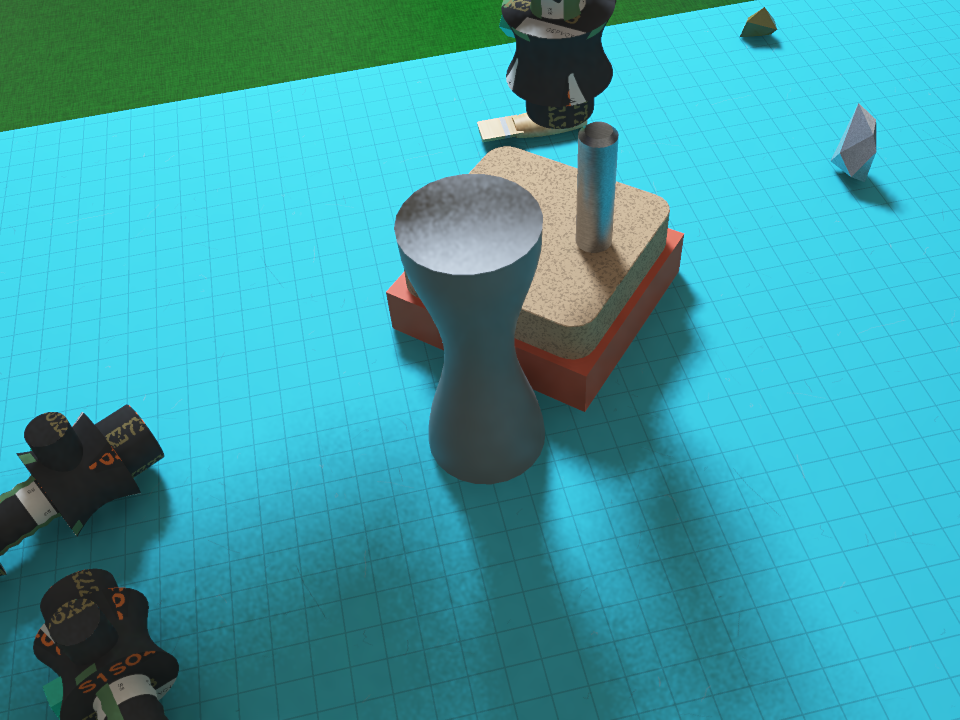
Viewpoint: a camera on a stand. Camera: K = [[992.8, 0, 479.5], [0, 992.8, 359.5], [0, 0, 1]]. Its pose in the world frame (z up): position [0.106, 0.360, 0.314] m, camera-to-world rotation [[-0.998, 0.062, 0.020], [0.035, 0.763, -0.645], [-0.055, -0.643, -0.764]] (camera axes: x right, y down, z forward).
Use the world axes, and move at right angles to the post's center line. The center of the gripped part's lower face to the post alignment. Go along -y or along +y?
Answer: +y
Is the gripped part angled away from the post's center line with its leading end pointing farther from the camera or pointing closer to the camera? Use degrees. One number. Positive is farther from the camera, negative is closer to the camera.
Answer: 2
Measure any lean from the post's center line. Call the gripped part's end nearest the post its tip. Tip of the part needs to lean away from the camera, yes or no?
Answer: No
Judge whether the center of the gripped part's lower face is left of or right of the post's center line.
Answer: left
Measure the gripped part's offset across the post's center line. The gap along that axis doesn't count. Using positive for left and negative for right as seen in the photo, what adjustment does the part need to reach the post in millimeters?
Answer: -13.0 mm
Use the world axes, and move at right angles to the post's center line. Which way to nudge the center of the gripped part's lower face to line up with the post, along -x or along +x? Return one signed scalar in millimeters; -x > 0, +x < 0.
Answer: 12.0
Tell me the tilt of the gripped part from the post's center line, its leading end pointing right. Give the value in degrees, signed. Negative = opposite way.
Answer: 1
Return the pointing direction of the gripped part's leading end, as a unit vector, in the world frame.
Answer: [-0.02, -0.03, -1.00]
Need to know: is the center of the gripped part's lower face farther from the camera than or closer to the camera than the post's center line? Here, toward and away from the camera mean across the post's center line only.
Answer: farther
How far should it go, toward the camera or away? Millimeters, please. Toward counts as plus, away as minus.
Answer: +7.7 mm
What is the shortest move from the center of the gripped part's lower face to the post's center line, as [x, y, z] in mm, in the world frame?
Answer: [-12.0, 9.1, 0.0]
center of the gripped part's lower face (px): (560, 107)
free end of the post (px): (598, 130)
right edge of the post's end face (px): (612, 130)
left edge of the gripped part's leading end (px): (526, 108)
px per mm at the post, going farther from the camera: 1.9
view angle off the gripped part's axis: 52 degrees
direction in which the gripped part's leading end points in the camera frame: [0.08, 0.62, 0.78]
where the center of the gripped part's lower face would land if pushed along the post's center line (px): (559, 115)
